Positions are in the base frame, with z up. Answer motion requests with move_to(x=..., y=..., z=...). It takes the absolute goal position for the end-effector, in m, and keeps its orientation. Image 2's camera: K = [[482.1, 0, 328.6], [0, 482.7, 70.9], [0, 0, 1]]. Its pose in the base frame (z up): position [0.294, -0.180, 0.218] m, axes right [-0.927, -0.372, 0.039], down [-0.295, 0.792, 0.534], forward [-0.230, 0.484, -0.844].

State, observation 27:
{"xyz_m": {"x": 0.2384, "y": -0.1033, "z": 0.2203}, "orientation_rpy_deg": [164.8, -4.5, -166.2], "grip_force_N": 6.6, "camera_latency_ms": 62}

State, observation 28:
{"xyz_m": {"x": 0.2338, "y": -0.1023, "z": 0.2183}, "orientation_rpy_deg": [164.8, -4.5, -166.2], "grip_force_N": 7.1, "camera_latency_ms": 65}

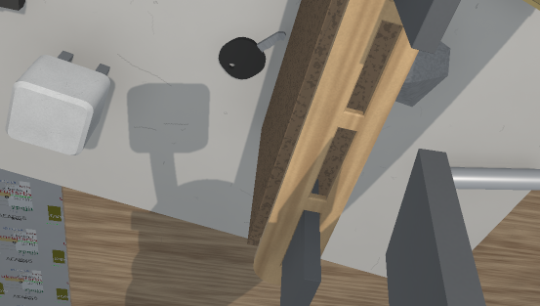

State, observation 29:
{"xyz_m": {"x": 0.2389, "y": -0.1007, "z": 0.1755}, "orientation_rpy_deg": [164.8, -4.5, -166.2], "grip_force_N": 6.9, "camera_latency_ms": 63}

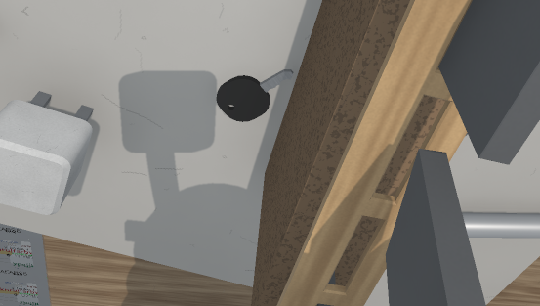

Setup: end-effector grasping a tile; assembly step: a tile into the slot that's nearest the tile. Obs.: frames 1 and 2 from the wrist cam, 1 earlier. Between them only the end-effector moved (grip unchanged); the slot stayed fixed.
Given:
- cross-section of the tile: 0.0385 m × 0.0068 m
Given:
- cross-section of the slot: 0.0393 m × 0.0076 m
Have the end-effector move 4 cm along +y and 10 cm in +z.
move_to(x=0.2389, y=-0.0607, z=0.2755)
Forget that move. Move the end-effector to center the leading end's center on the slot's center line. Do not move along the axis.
move_to(x=0.2396, y=-0.1055, z=0.1755)
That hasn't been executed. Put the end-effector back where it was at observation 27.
move_to(x=0.2384, y=-0.1033, z=0.2203)
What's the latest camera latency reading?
63 ms
